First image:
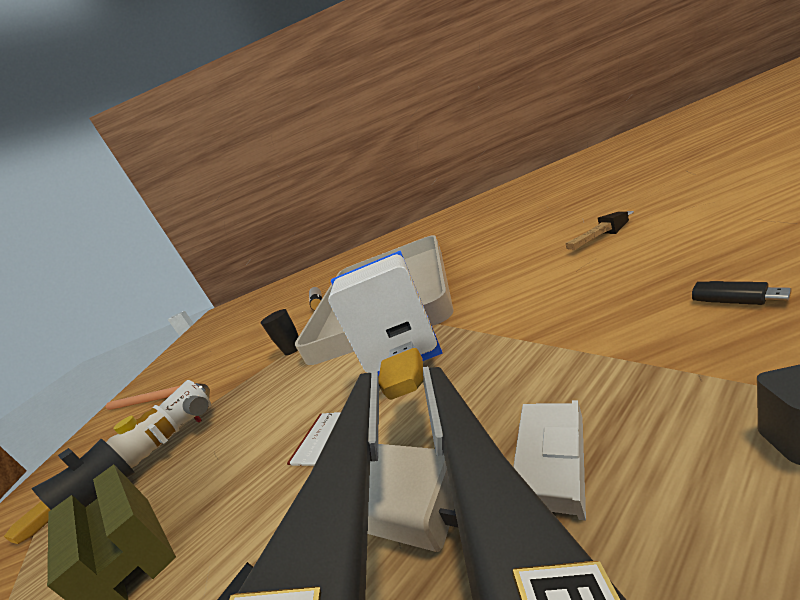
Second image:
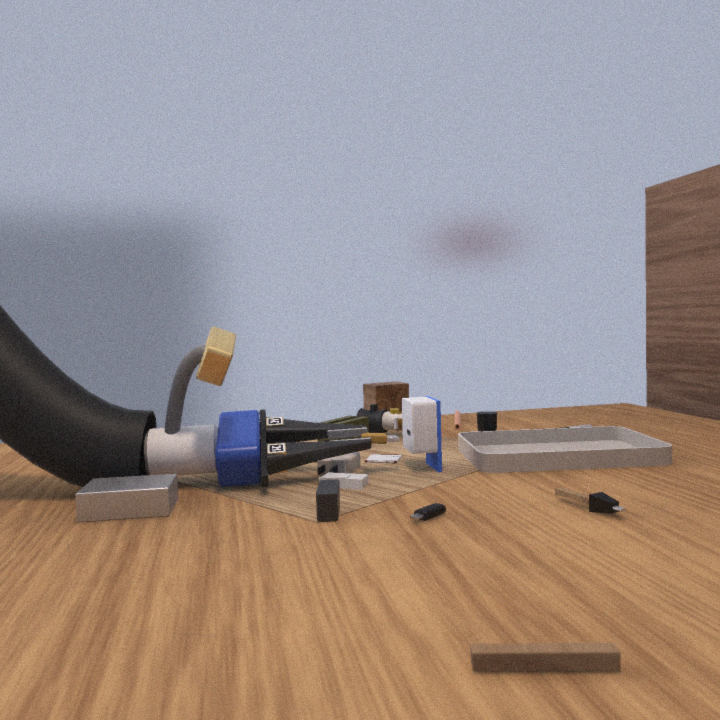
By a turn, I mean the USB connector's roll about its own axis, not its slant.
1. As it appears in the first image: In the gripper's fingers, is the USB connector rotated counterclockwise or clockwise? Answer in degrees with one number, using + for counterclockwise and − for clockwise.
20

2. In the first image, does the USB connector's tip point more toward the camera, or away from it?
Away

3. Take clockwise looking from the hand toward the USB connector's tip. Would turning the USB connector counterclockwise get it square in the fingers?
No
